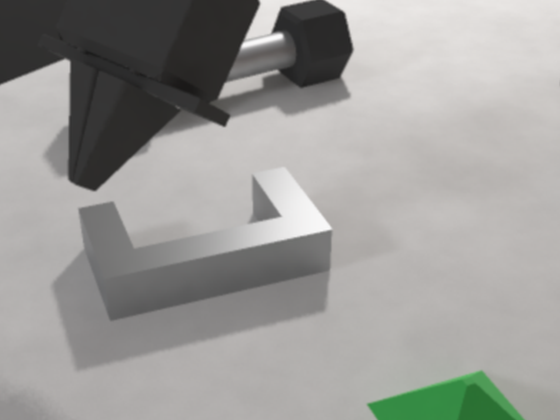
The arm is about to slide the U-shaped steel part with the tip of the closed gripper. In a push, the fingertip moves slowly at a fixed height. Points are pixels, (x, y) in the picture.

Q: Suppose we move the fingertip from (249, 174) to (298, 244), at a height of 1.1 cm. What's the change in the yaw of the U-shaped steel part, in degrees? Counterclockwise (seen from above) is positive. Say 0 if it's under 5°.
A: -34
